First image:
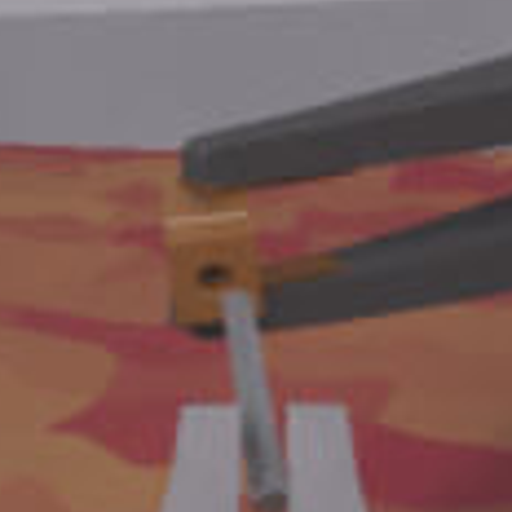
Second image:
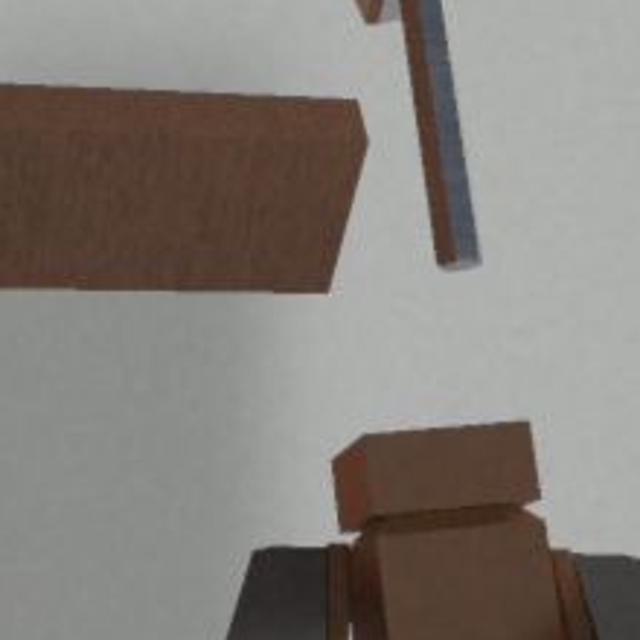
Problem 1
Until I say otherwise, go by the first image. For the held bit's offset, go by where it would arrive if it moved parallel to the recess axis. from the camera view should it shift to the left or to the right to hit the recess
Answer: to the left
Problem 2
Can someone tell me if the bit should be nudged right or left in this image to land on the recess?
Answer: It should be nudged left.
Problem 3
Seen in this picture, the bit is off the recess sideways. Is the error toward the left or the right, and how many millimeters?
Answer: Toward the right, 2.2 mm
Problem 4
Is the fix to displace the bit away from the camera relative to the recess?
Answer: Yes
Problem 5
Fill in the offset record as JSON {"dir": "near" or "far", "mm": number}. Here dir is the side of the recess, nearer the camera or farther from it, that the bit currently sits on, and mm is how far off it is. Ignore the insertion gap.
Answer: {"dir": "near", "mm": 3.6}
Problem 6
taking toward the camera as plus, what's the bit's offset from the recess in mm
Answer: +3.6 mm
